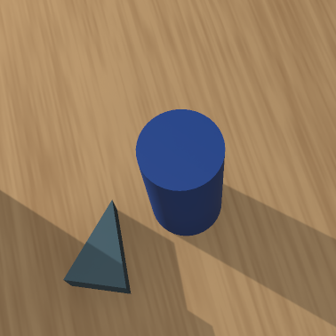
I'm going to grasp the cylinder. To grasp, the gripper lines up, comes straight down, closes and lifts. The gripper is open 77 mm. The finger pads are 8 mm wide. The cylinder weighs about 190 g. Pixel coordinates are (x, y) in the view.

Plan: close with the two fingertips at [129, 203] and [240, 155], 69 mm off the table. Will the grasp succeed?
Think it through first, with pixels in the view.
Way in: clear.
The fingers overlap it by 29 mm from their tips.
Width at the pads: 51 mm
Once gripped, the pads press on it about 10° from head-on.
Weight: about 190 g
Center of mass: [184, 178], 8 mm horizontally from the middle of where it's gripped
The pads can hold that.
Answer: Yes.
